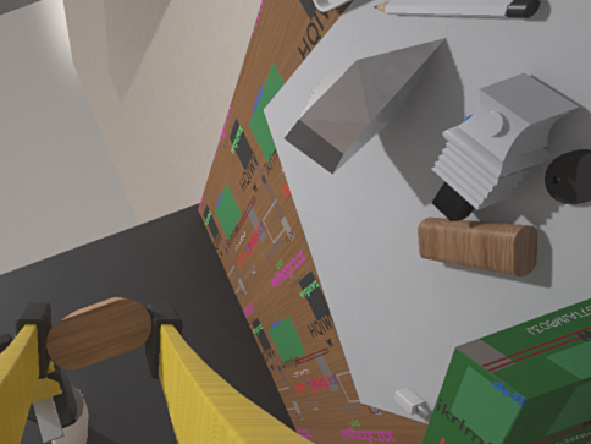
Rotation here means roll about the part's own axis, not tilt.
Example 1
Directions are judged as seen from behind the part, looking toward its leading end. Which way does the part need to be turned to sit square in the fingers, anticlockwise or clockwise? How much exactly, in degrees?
Clockwise, 20°
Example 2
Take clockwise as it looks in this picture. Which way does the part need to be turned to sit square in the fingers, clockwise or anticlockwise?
Clockwise
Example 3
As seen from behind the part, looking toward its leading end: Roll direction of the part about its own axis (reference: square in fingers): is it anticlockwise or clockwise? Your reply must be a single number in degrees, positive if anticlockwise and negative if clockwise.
20
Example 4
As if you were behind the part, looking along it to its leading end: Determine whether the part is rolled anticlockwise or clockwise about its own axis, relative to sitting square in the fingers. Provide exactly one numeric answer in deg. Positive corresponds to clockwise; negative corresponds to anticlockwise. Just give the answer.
-20
